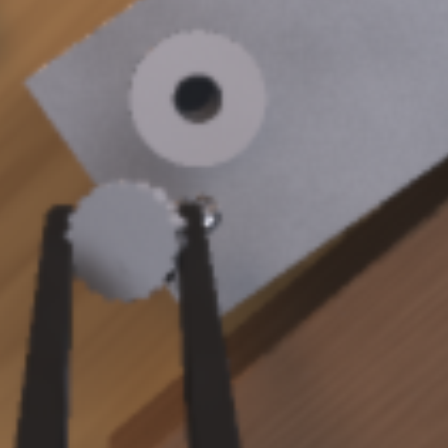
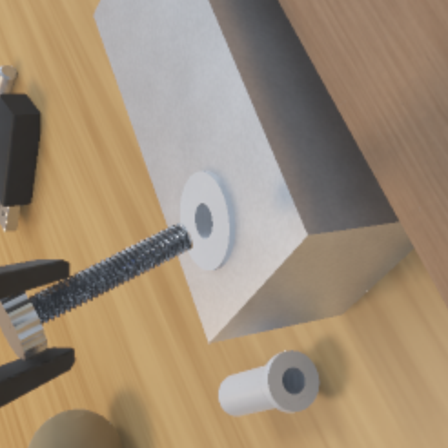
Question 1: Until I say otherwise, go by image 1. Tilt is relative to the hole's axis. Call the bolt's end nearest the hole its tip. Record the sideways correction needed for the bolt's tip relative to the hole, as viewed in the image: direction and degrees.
Left, 19°
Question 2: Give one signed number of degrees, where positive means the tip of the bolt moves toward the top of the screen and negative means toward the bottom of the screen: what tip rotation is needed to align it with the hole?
4
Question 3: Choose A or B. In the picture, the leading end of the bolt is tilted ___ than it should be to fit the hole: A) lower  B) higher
A
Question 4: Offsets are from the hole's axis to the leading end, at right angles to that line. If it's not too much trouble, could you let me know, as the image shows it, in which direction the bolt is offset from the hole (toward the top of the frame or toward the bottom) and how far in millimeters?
Toward the bottom of the frame, 13.3 mm
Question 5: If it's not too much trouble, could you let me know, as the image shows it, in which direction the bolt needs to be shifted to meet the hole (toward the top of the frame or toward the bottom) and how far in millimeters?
Toward the top of the frame, 13.3 mm
